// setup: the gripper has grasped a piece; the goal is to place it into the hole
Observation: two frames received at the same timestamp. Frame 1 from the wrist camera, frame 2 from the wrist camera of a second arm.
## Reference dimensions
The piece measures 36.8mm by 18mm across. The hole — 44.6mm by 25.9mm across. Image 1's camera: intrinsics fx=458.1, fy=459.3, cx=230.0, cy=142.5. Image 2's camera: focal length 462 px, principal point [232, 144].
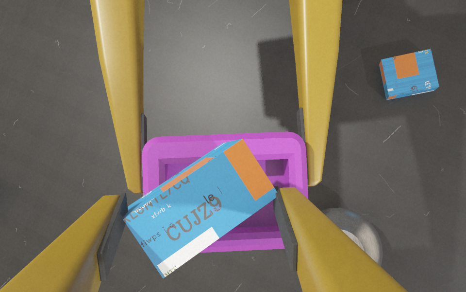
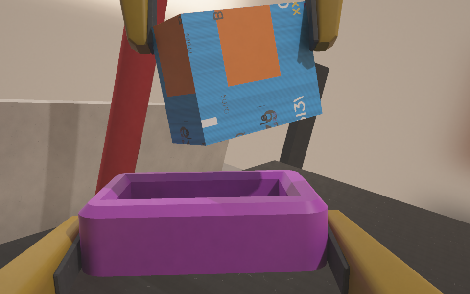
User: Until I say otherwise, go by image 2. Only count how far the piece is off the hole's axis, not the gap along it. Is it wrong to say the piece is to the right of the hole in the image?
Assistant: No
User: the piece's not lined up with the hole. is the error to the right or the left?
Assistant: to the right
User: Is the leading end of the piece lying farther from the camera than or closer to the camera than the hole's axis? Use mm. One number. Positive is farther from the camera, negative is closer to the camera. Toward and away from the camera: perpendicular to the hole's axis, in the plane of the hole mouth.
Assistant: -2
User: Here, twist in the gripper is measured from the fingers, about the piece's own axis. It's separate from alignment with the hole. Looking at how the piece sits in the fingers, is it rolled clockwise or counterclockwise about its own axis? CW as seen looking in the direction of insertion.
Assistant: counterclockwise
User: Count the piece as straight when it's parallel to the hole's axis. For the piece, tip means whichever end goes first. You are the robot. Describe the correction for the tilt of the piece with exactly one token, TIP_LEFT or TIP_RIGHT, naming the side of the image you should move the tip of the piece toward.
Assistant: TIP_LEFT
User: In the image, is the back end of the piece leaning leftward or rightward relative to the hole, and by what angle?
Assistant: Leftward, 9°
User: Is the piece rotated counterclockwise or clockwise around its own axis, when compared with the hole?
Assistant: counterclockwise
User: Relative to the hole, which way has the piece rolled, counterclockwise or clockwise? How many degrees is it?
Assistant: 31 deg counterclockwise
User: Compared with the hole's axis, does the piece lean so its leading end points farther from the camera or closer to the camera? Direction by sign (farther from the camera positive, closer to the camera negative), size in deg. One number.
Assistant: 0
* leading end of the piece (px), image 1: [190, 198]
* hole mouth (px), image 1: [228, 197]
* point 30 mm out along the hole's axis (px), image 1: [231, 207]
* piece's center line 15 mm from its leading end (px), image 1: [196, 202]
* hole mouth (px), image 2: [203, 183]
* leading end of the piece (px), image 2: [248, 128]
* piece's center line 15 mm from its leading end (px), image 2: [238, 72]
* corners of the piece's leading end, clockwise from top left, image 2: [172, 143], [280, 115], [322, 113], [205, 145]
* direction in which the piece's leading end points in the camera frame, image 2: [0.18, 0.97, 0.15]
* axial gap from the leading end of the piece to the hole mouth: 15 mm
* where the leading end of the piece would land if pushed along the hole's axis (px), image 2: [249, 184]
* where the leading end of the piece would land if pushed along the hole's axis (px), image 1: [193, 194]
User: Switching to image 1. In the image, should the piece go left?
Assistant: No
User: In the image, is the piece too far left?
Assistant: Yes
